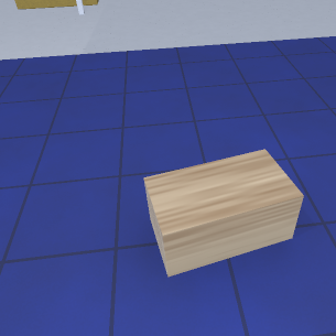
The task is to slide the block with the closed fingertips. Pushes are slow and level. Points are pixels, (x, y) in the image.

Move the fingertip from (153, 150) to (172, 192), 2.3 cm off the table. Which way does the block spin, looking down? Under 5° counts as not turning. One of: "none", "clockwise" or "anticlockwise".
anticlockwise
